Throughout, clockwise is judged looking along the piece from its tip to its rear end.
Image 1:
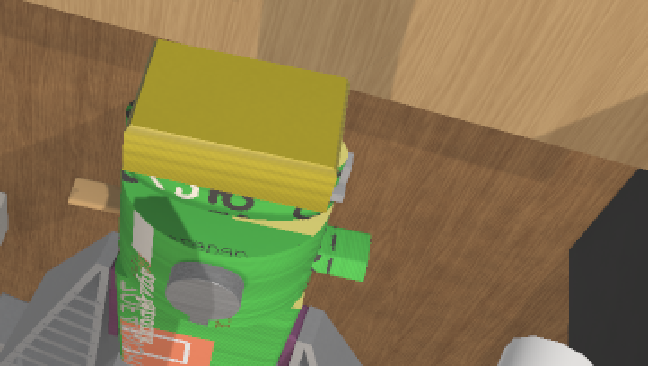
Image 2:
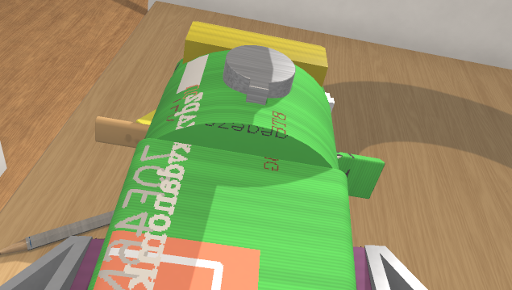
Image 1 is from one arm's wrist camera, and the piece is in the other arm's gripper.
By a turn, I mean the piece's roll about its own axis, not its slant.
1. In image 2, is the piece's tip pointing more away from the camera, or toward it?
Away

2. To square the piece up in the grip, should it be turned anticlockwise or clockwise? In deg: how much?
Clockwise, 10 deg
